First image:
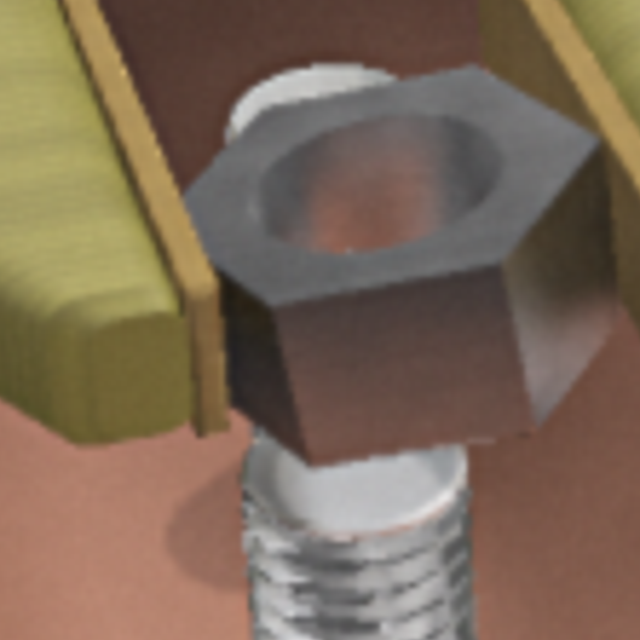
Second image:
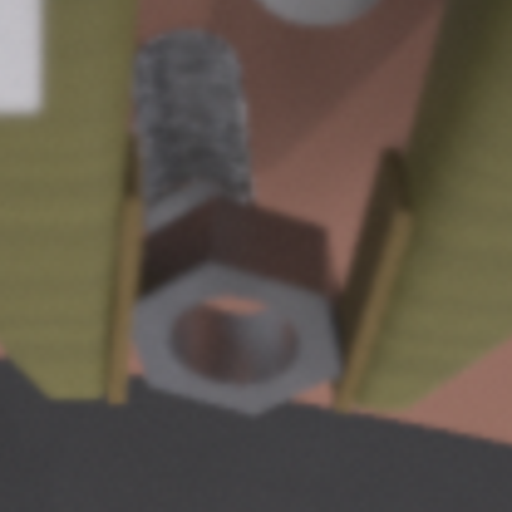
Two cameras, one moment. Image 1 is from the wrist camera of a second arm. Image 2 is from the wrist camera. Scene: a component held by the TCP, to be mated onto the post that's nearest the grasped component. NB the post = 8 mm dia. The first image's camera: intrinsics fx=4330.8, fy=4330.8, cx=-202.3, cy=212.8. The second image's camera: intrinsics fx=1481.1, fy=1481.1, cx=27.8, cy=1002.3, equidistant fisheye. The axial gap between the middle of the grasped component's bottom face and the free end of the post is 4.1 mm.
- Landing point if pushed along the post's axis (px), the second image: (235, 225)
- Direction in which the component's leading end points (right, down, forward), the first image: [0.26, 0.84, 0.48]
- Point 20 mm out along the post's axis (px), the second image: (218, 463)
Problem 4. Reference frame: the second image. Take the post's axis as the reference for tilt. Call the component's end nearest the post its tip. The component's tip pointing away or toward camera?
away
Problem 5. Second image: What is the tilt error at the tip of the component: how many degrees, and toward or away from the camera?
5° away from the camera
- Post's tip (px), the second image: (200, 223)
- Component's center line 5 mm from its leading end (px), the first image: (387, 227)
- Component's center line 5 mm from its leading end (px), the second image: (235, 323)
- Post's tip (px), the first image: (352, 461)
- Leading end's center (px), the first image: (415, 350)
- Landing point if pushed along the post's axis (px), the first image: (421, 449)
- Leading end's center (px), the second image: (239, 269)
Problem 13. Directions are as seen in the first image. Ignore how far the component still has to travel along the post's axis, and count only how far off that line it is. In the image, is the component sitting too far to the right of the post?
Yes
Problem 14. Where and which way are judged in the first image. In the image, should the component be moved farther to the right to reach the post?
No
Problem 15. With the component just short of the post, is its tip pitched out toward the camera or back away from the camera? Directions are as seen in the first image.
Out toward the camera
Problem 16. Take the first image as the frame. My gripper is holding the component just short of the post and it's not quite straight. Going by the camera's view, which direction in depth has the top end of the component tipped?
Away from the camera
